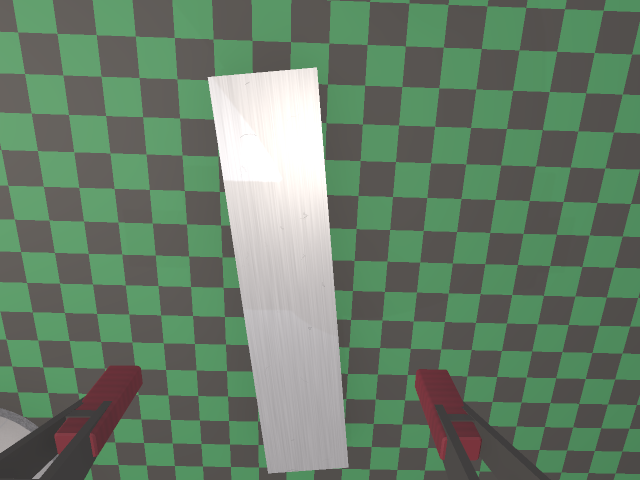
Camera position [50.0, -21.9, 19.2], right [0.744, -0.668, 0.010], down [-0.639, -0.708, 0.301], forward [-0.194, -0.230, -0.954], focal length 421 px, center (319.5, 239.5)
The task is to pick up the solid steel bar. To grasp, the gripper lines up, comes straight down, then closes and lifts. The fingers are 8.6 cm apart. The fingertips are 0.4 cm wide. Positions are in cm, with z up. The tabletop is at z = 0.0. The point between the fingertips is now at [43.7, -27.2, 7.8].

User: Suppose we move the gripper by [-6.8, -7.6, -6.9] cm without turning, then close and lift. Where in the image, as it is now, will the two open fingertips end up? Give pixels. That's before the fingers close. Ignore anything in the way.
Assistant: [216, 457] and [373, 458]

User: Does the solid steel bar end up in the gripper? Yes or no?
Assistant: No
